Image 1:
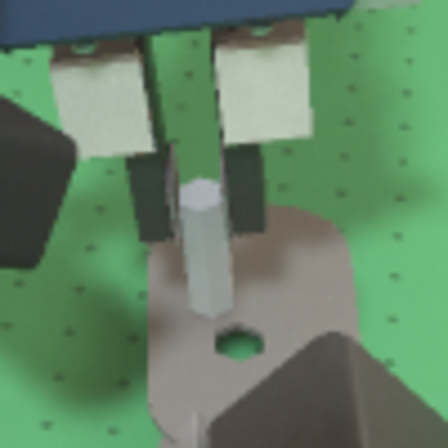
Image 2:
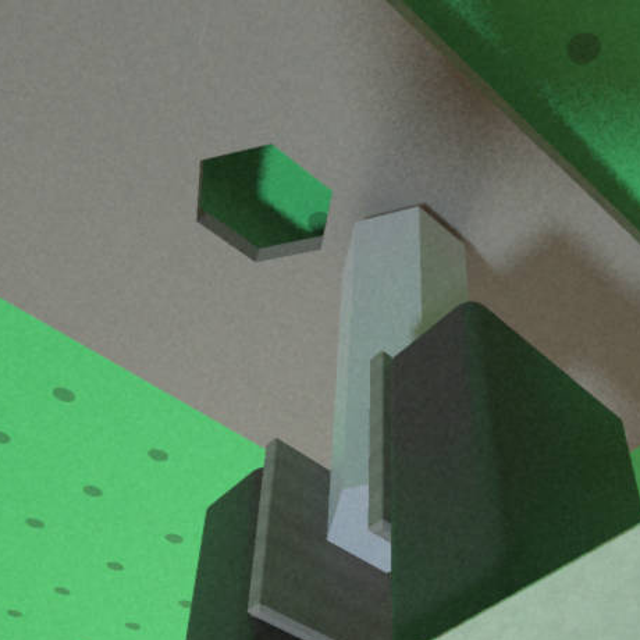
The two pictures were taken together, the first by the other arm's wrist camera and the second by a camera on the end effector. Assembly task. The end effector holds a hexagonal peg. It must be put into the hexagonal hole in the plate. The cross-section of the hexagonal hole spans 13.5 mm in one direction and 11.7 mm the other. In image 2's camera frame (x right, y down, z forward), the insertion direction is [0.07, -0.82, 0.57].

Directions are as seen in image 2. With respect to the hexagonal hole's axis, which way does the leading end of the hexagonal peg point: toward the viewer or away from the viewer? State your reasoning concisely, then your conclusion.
If it were straight, the hexagonal peg would be seen about 41° from end-on
It's seen about 36° from end-on
Its back end leans 41 - 36 = 5° toward the viewer, so its leading end points away from the viewer
Final answer: Away
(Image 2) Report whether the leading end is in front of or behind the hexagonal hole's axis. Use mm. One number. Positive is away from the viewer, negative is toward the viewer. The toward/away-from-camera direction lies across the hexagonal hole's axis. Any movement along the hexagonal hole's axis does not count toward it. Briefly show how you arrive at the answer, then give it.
Image 2: leading end at (402, 260), hexagonal hole at (263, 206)
Image 1: leading end at (212, 301), hexagonal hole at (238, 342)
Let g be the gap along the axis, d the offset away from image 2's camera, and s the offset to the right in image 2
s ≈ 13.3 mm
In image 2 it looks 1.0 mm out along the axis: 0.64 g + 0.76 d - 0.09 s = 1.0
In image 1 it looks -6.9 mm across the axis (right is positive): 0.81 d - 0.58 s = -6.9
Solving: g = 2.2 mm, d = 1.0 mm
Final answer: 1.0
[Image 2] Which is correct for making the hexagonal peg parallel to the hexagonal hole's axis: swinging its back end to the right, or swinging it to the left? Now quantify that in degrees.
Left, 3°
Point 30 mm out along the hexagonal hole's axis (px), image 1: (244, 240)
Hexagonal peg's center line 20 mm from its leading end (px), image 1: (205, 234)
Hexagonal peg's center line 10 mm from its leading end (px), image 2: (403, 331)
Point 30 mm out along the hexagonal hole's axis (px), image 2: (199, 471)
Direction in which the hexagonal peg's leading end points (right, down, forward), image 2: [0.00, -0.77, 0.64]
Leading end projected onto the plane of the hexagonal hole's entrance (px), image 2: (404, 244)
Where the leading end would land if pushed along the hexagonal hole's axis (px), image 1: (212, 308)
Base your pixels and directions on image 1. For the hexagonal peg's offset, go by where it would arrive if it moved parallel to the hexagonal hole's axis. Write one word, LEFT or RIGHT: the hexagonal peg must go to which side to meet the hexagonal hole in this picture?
RIGHT
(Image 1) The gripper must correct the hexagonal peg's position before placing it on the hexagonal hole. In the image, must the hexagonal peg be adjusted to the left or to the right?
To the right
